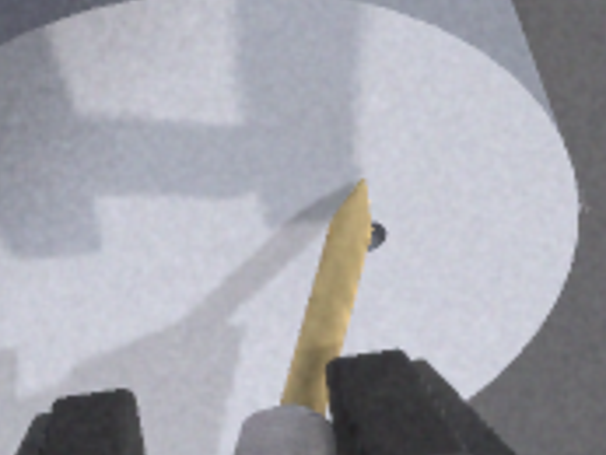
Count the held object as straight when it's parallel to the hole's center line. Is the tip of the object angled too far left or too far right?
Too far right

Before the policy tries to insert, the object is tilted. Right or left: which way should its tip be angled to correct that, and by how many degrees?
Left, 20 degrees

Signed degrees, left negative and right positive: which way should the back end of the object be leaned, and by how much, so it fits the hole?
+20°

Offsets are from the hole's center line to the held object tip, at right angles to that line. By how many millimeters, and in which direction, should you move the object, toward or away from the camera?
11.1 mm away from the camera

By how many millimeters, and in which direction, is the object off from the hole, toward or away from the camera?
11.1 mm toward the camera
